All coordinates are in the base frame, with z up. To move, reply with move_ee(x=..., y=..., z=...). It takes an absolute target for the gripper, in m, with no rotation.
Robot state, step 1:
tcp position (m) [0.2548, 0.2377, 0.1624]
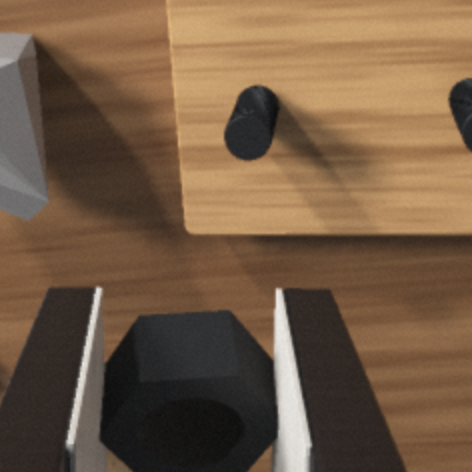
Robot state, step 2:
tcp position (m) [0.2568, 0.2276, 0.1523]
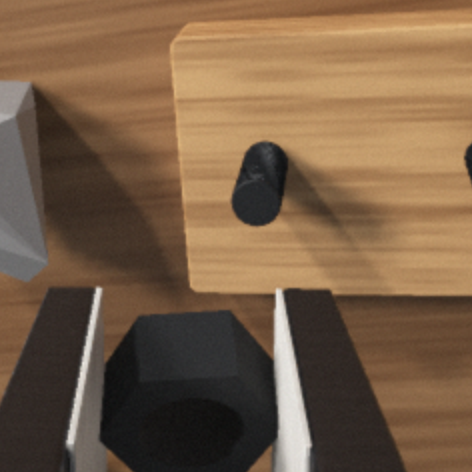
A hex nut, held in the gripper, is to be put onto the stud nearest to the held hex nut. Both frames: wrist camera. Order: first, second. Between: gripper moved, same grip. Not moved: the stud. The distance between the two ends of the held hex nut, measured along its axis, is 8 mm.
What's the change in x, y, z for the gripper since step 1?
[0.0020, -0.0101, -0.0101]
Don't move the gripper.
move_ee(x=0.2568, y=0.2276, z=0.1523)
